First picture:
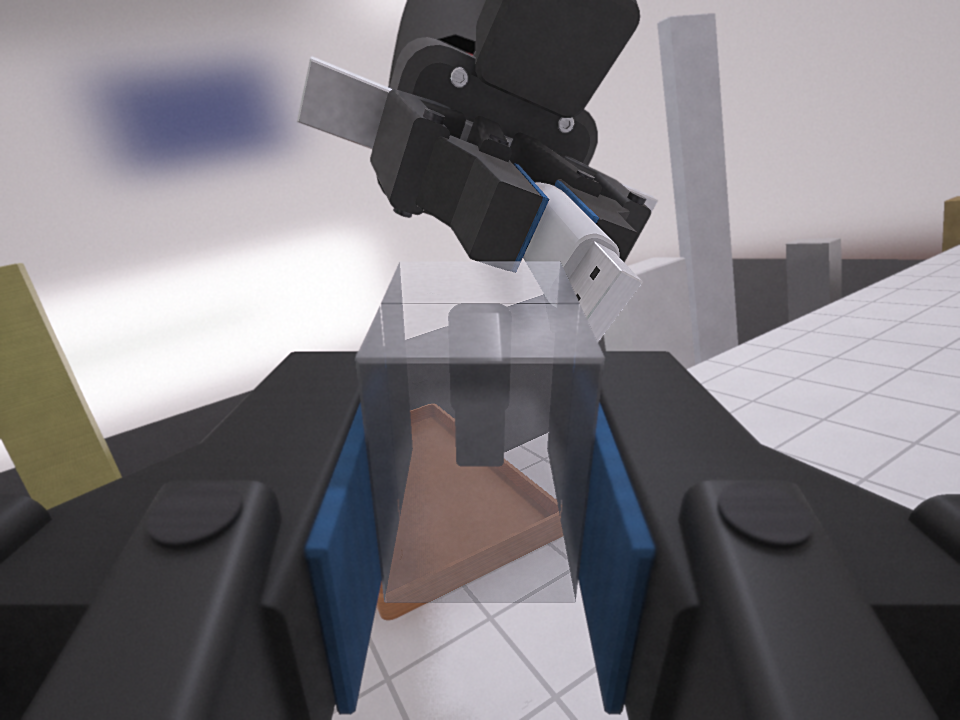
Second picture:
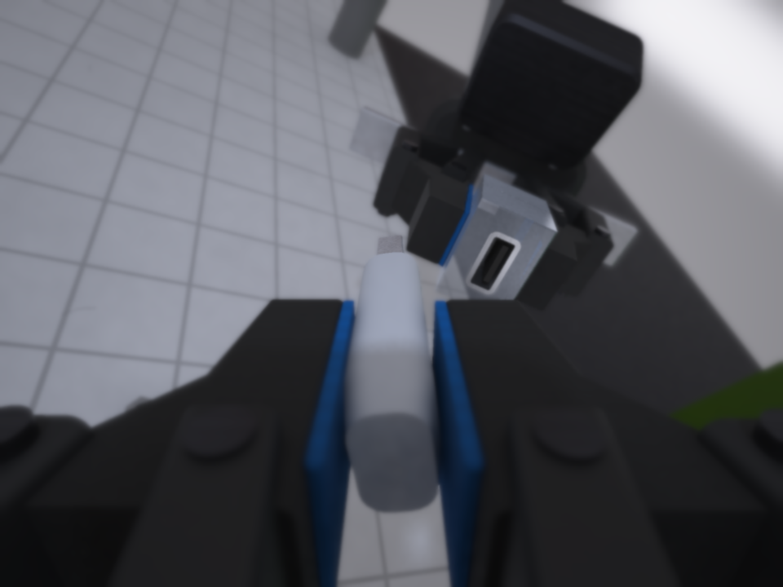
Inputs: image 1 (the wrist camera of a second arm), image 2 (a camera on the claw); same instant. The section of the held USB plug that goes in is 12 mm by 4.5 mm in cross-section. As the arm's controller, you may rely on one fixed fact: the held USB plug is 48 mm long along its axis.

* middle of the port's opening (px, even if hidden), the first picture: (480, 361)
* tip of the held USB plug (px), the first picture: (608, 309)
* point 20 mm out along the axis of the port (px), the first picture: (480, 302)
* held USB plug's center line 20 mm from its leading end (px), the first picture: (569, 257)
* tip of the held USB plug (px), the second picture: (394, 266)
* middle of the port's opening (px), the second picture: (492, 264)
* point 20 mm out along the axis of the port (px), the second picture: (491, 308)
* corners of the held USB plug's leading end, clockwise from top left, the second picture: (377, 237), (402, 234), (410, 293), (387, 296)
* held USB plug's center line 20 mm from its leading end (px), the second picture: (394, 316)
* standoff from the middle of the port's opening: 19.0 mm
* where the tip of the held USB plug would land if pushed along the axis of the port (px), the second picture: (410, 231)
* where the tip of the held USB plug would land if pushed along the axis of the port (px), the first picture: (642, 367)
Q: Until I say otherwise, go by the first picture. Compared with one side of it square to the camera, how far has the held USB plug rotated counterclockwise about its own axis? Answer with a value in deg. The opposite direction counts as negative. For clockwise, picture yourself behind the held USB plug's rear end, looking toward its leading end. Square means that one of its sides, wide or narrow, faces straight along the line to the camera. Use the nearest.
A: -21
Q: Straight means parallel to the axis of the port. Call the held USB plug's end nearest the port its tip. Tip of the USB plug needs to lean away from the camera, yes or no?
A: No
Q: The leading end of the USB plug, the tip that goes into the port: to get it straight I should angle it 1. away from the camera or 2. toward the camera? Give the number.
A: 2
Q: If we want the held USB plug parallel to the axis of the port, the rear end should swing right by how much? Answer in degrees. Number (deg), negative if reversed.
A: 7
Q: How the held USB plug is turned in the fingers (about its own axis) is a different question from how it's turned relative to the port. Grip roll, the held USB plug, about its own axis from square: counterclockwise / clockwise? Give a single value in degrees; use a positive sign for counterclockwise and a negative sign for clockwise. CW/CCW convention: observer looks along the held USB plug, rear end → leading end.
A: 8
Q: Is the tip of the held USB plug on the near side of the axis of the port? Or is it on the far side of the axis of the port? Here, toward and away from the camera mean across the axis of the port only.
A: far side
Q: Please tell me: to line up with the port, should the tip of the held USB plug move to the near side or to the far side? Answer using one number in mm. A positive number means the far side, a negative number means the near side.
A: -6.9
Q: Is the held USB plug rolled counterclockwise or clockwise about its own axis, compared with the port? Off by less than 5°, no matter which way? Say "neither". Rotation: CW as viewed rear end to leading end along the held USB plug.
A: counterclockwise
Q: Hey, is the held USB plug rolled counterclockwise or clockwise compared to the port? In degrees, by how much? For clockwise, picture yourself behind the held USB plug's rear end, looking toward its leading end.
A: counterclockwise, 29°
